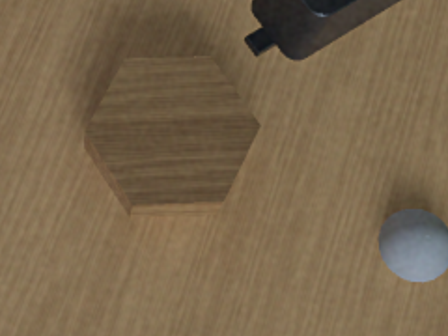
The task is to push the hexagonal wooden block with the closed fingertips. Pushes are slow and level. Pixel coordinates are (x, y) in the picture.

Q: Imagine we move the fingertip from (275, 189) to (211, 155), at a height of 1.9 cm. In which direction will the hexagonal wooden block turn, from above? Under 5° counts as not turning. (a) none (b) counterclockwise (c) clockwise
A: a
